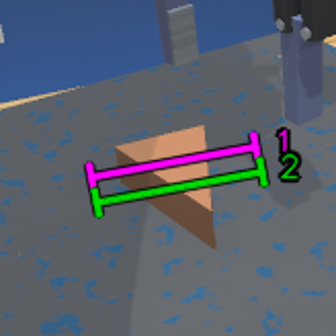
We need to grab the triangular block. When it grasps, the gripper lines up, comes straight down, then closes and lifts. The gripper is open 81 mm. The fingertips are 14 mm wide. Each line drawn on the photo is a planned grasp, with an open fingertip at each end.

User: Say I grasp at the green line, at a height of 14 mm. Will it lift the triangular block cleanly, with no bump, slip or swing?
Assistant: Yes
